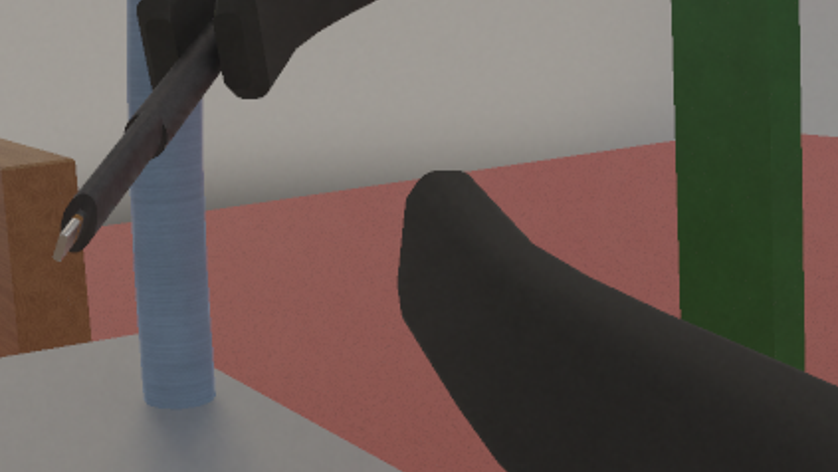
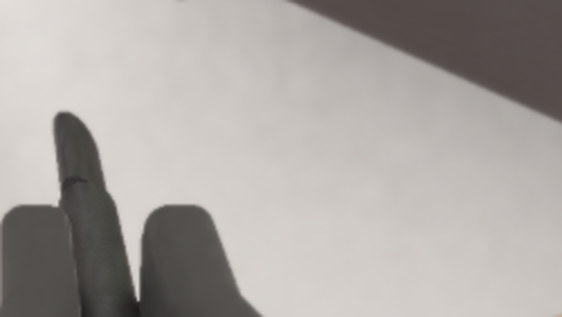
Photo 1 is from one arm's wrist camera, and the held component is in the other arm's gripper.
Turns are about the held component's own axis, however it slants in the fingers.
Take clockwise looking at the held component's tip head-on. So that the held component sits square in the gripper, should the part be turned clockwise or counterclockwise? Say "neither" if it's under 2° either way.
counterclockwise
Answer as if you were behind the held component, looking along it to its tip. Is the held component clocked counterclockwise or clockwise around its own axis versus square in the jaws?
counterclockwise
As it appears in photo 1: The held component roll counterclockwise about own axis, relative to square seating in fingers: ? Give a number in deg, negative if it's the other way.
-28
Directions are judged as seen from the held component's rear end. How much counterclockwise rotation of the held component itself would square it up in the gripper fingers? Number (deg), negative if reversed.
-28
